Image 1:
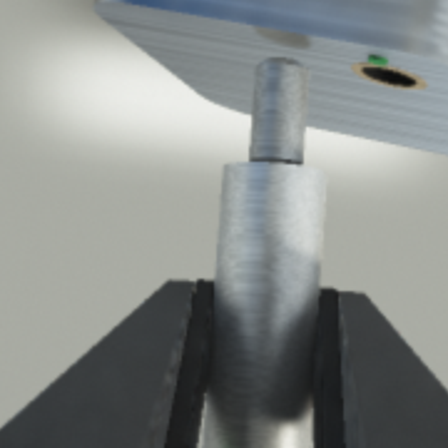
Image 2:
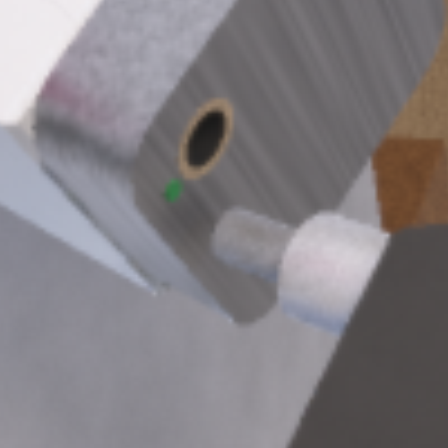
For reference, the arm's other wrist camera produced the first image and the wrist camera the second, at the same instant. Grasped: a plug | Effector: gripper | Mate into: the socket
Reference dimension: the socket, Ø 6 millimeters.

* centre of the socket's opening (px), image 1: (389, 76)
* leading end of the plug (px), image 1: (283, 62)
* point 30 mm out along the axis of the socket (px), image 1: (316, 361)
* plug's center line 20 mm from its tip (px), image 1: (269, 260)
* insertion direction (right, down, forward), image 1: [0.25, -0.96, 0.09]
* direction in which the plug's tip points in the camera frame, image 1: [0.07, -0.99, 0.08]
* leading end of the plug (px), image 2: (224, 232)
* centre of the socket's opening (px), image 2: (205, 138)
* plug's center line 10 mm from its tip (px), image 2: (305, 263)
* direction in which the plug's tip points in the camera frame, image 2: [-0.86, -0.27, 0.44]
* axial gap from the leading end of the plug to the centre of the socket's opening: 1.8 mm
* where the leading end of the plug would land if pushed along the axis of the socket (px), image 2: (210, 224)
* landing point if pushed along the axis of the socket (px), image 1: (287, 45)
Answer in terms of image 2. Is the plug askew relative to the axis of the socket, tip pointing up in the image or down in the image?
down
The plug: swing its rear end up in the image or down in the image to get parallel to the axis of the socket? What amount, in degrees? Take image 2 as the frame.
down, 5.7 degrees
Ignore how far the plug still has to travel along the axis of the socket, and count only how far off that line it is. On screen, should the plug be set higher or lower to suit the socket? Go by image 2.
higher
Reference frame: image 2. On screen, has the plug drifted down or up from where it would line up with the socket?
Down
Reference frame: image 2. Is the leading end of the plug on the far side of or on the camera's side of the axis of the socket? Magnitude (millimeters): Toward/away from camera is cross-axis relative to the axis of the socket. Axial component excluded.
far side, 8.4 mm
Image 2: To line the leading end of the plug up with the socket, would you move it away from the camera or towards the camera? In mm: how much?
towards, 8.4 mm
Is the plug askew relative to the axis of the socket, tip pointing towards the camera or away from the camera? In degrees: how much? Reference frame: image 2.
away, 8.9 degrees
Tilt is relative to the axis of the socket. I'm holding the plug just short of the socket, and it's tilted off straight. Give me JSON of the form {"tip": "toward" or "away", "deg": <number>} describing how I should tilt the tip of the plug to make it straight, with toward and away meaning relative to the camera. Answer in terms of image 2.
{"tip": "toward", "deg": 8.9}
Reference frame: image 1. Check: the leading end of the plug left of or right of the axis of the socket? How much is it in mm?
left, 10.8 mm
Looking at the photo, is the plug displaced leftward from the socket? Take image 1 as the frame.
Yes
